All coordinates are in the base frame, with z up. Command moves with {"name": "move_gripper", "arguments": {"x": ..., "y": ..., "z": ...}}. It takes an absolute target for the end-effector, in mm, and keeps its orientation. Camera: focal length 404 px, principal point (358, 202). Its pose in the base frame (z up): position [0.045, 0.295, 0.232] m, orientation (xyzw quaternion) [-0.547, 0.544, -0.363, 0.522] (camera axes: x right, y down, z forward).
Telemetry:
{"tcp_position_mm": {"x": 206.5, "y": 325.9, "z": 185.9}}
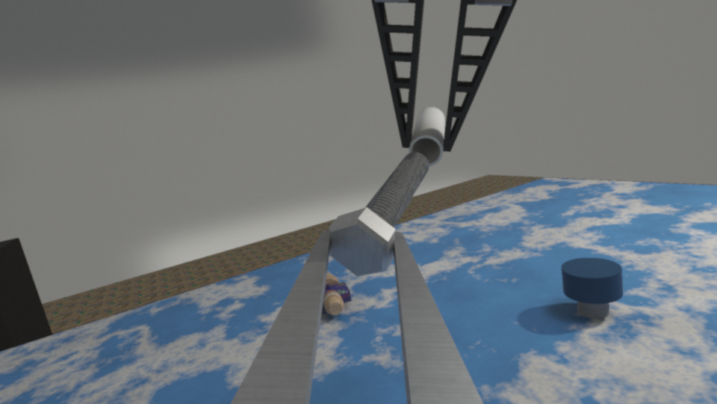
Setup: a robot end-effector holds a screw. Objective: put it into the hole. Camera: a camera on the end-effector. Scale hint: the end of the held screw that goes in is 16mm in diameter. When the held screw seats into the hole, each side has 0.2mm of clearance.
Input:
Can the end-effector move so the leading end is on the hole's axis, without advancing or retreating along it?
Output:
{"name": "move_gripper", "arguments": {"x": 204.8, "y": 320.4, "z": 189.7}}
